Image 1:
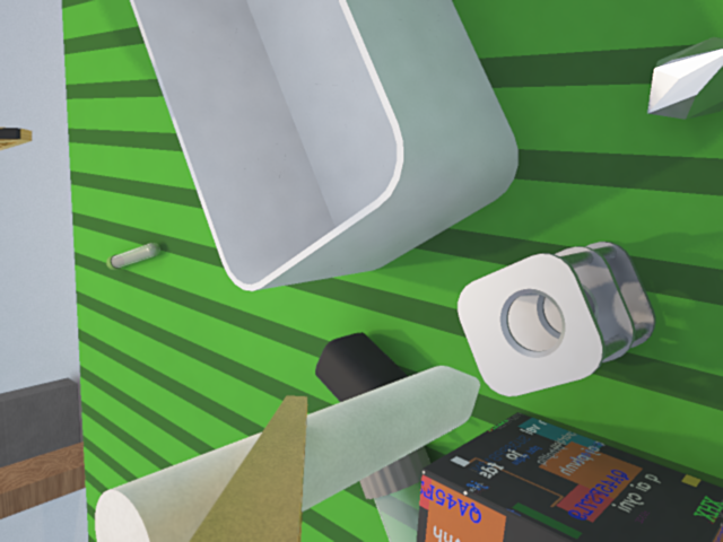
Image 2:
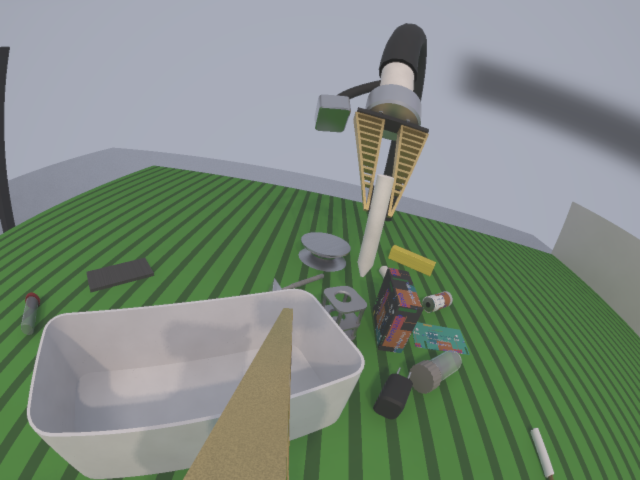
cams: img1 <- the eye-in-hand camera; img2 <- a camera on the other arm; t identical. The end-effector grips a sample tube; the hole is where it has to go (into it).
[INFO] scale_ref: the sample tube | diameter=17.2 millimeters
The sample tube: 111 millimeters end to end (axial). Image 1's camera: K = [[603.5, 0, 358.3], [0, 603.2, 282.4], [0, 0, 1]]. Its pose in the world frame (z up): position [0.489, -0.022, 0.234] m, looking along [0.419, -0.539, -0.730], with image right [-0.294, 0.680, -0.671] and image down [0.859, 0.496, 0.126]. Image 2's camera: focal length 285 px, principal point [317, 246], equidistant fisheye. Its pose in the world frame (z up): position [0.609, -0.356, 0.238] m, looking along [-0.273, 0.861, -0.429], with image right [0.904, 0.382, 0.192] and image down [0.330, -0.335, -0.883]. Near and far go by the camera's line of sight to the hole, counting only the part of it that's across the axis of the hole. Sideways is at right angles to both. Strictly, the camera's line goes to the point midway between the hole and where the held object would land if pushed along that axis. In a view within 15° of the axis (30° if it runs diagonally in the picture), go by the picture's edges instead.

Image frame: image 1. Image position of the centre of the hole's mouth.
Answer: [531, 323]

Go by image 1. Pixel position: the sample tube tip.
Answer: [473, 383]

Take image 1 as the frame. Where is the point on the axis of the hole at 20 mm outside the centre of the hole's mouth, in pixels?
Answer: [501, 334]

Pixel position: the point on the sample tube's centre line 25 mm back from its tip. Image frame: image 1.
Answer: [427, 405]

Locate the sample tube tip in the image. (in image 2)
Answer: [362, 275]

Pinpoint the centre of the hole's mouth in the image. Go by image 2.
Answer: [343, 296]

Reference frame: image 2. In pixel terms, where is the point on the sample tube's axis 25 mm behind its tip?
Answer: [367, 255]

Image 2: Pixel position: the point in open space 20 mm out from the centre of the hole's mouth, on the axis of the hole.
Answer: [347, 282]

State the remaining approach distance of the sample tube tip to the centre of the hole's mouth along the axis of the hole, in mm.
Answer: 32.1 mm

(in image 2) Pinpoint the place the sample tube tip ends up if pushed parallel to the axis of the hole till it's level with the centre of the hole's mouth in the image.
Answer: [354, 299]

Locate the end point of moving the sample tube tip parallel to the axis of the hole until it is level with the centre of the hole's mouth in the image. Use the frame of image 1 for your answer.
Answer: [524, 360]

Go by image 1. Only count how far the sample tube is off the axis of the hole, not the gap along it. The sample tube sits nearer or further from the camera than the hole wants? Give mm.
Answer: Further, 8.3 mm.

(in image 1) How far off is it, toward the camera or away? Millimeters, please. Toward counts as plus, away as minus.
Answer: -8.3 mm

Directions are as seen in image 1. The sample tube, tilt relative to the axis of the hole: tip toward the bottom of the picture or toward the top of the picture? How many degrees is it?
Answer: 0.4° down

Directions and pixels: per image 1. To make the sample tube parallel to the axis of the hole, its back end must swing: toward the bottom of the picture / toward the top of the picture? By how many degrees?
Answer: 0.4° down

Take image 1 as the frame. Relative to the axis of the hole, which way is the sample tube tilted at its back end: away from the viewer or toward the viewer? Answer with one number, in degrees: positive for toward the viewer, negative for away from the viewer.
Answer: 3.2

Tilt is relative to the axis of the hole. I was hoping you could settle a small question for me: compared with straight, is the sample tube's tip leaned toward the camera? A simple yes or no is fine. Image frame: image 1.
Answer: No

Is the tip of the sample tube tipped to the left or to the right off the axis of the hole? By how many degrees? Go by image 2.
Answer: 2.6° right

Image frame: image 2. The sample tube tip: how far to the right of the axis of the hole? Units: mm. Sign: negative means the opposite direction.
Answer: 13.0
